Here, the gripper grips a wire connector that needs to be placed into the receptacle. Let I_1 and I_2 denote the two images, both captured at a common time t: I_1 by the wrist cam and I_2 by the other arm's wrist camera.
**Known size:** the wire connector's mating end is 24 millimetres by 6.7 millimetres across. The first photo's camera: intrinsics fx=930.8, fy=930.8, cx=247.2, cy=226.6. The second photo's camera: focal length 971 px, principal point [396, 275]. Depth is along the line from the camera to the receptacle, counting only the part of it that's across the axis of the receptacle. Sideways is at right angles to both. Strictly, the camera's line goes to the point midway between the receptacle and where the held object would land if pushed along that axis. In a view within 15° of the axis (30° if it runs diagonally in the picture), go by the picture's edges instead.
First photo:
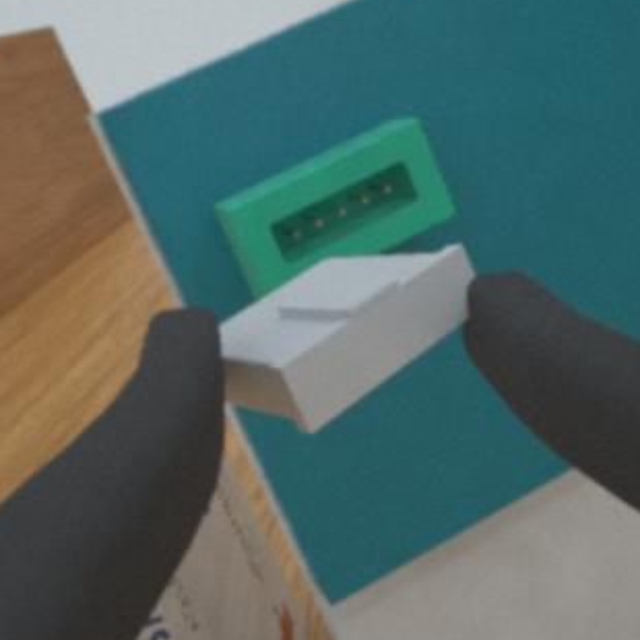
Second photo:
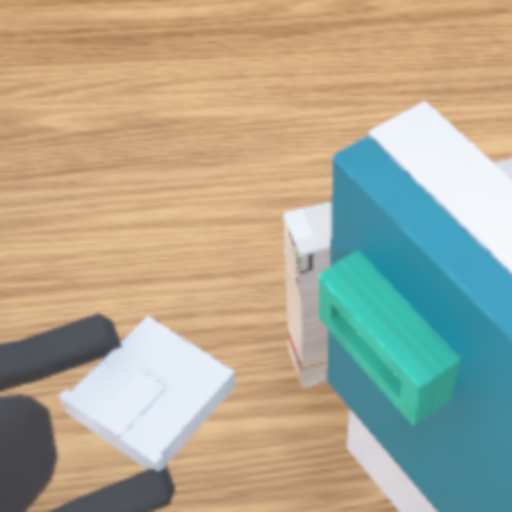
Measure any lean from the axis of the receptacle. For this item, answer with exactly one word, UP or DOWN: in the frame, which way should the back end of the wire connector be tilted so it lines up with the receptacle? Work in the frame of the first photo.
DOWN
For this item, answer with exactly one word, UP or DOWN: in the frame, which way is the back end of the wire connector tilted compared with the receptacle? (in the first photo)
UP
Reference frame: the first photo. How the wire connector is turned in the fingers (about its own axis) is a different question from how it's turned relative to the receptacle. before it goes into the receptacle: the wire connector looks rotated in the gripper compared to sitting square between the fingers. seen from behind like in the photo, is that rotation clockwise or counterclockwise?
counterclockwise
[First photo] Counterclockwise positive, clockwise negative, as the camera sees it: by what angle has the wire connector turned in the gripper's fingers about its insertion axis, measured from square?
21°
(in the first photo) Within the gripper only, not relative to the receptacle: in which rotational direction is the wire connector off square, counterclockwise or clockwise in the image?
Counterclockwise
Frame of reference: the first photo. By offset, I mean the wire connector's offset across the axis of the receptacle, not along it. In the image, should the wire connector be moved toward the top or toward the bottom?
Top
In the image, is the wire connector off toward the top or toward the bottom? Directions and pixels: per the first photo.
Bottom
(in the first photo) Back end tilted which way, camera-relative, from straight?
Away from the camera.
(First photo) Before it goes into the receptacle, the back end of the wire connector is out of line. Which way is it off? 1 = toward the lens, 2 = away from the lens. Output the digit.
2
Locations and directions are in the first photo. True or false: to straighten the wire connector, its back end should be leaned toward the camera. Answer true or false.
true
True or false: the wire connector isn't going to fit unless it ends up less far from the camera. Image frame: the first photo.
False
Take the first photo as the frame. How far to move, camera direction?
14 mm away from the camera.
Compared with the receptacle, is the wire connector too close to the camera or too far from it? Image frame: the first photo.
Too close
